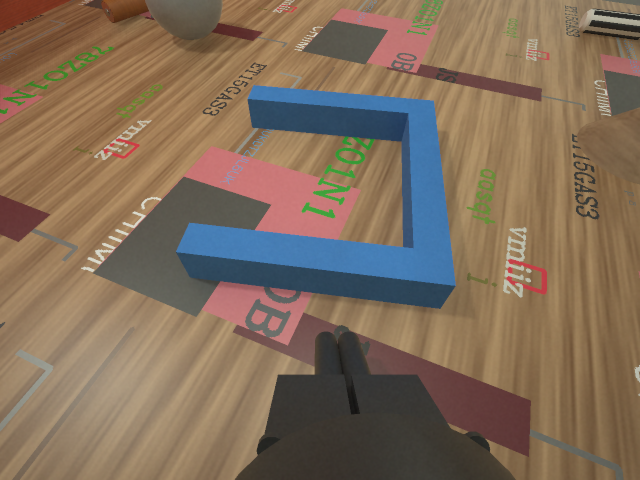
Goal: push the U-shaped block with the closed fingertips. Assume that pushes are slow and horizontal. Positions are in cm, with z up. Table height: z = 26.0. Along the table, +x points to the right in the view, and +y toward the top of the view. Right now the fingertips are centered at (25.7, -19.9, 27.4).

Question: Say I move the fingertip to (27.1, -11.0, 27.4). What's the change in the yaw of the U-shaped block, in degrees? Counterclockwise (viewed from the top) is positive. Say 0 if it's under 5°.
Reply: 0

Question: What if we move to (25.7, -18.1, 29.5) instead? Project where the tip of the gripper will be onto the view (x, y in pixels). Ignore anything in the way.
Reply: (338, 291)
